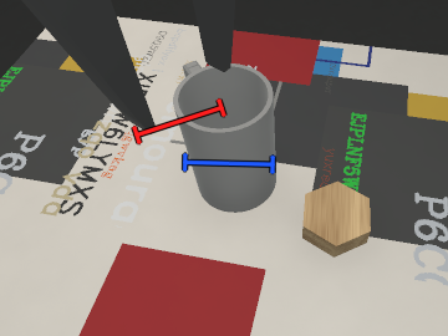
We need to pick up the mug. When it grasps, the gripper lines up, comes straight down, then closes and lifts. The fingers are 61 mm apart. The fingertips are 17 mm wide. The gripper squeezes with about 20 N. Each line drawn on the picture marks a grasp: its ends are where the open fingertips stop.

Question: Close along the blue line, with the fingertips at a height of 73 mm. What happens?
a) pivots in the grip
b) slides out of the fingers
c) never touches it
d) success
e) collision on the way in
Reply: b
